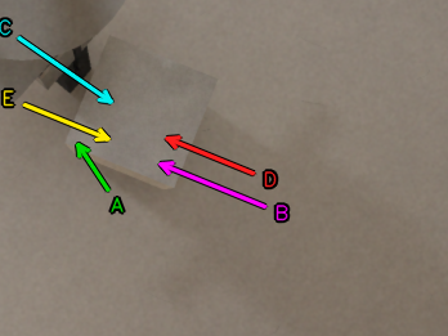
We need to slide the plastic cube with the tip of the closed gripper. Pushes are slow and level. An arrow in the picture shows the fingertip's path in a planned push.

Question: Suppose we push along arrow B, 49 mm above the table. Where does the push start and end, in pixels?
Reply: From [264, 206] to [161, 164]

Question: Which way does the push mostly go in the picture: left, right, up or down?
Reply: left

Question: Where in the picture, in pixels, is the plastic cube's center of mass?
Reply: [138, 119]

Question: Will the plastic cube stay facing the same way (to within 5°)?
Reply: No
